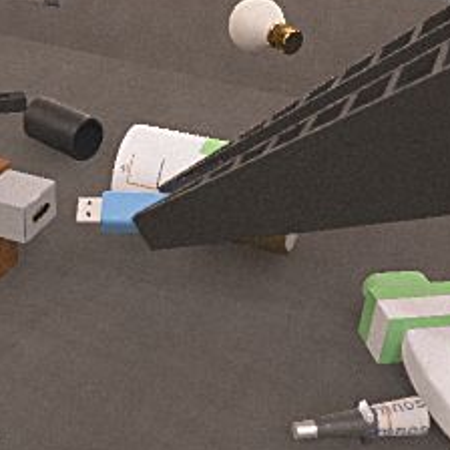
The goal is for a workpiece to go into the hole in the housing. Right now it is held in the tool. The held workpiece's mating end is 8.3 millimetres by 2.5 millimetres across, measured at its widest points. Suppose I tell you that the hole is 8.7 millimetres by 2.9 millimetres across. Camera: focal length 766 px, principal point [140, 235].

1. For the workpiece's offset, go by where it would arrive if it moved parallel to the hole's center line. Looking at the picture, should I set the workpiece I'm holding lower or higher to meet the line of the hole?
lower
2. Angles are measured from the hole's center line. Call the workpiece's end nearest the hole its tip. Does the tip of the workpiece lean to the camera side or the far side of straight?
It leans to the camera side, by 17°.
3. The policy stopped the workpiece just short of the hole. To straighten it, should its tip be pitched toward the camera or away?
Its tip should be pitched away from the camera.
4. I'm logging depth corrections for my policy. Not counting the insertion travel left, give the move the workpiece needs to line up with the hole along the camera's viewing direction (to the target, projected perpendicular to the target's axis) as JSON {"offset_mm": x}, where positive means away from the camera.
{"offset_mm": 3}
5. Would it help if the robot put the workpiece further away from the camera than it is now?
Yes
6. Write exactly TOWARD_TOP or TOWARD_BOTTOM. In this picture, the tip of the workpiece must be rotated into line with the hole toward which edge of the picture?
TOWARD_TOP
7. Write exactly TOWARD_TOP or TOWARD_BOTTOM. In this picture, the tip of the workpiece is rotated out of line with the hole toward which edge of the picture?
TOWARD_BOTTOM
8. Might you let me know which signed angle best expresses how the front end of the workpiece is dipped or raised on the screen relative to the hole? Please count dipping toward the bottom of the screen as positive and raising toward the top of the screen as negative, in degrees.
+12°
